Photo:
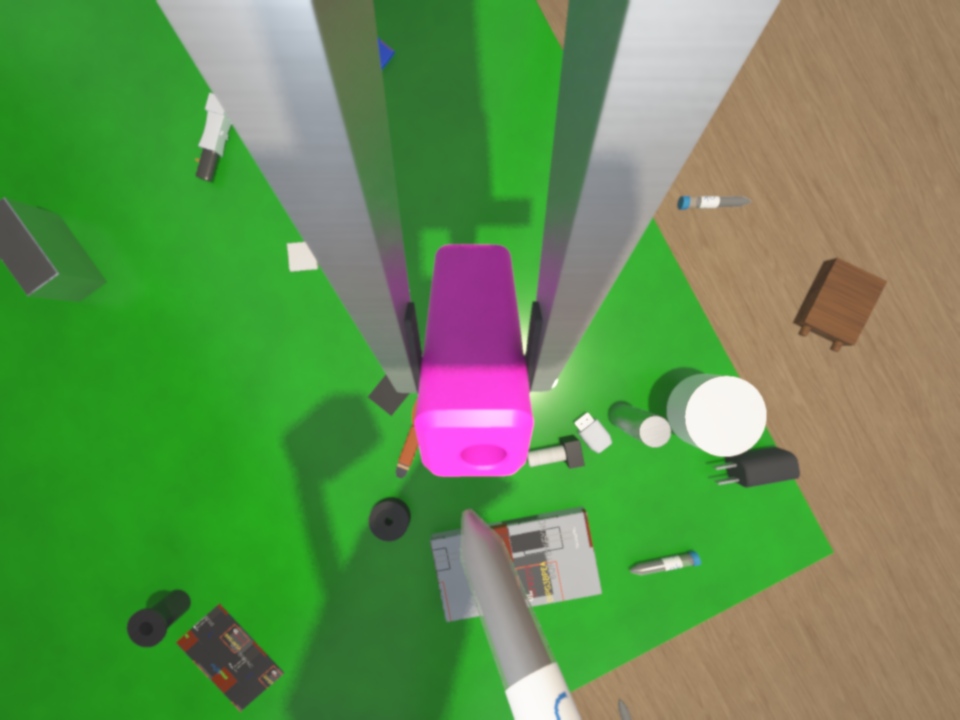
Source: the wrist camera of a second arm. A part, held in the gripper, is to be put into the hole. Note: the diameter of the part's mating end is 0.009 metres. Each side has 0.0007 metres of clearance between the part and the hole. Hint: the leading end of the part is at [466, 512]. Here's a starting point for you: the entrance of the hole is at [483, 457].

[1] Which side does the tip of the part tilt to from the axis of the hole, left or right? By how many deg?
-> 21° left
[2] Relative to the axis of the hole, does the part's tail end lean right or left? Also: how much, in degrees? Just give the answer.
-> 21° right
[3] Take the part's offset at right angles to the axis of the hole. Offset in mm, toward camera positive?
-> -3.7 mm
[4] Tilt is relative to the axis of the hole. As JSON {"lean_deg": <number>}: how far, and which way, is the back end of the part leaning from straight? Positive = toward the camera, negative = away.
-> {"lean_deg": 4}
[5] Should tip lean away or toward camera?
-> toward
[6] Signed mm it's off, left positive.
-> 3.7 mm
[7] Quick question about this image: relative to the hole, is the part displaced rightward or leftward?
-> It's displaced leftward.
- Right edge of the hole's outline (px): [506, 457]
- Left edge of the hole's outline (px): [460, 457]
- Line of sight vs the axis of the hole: 61°
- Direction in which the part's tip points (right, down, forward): [-0.38, -0.63, 0.67]
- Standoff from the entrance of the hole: 10.7 mm
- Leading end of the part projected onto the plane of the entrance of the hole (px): [467, 465]
